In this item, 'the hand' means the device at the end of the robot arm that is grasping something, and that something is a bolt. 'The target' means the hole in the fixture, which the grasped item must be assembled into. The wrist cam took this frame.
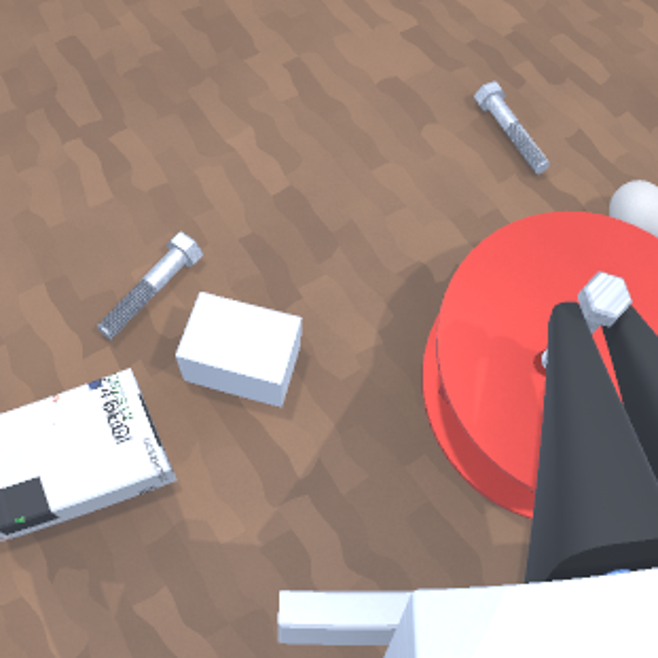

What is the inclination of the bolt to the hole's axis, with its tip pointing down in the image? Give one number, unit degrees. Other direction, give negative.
-2
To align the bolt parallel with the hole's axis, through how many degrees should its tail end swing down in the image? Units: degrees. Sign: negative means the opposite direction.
-2
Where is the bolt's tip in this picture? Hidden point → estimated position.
(552, 360)
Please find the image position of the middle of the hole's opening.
(547, 363)
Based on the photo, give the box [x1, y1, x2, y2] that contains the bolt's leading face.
[541, 349, 563, 371]
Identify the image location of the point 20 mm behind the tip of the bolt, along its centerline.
(581, 327)
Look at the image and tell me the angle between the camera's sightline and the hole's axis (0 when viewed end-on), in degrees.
29
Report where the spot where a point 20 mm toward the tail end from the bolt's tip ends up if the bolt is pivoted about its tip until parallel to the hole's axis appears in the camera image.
(580, 324)
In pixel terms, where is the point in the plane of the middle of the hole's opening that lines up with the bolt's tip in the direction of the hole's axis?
(547, 366)
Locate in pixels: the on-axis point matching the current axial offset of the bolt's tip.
(551, 357)
